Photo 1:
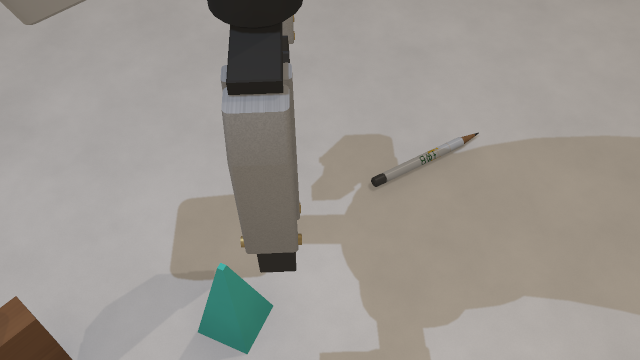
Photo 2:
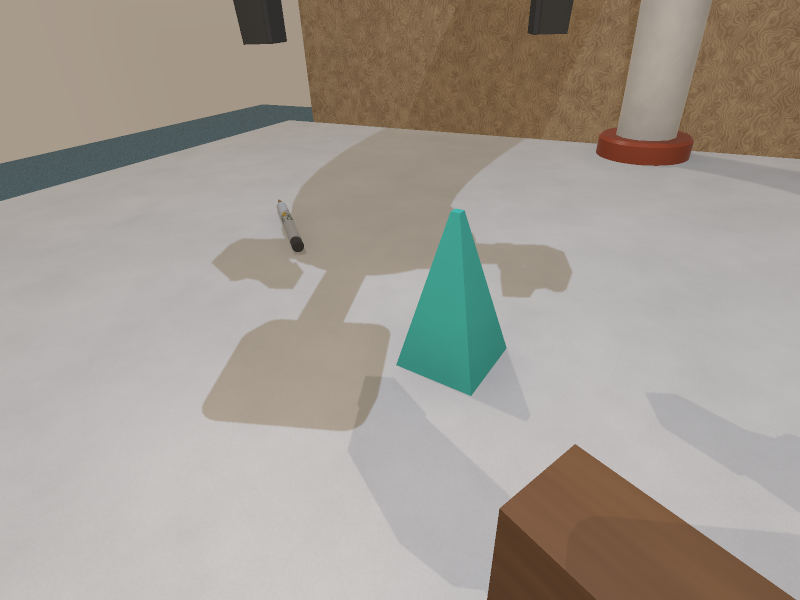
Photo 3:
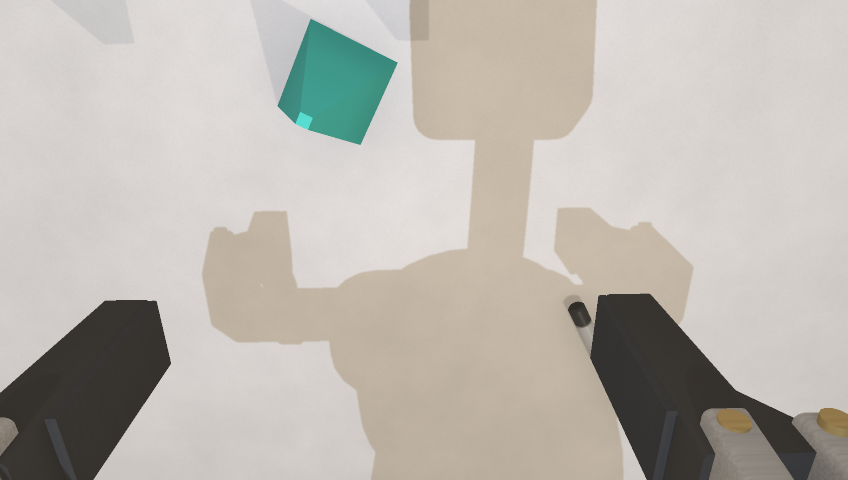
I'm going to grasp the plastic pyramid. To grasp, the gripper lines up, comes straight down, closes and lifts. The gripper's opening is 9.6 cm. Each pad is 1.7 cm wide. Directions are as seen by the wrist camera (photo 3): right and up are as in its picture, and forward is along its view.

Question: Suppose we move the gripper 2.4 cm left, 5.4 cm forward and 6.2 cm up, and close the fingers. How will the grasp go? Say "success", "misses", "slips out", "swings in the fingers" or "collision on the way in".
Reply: success
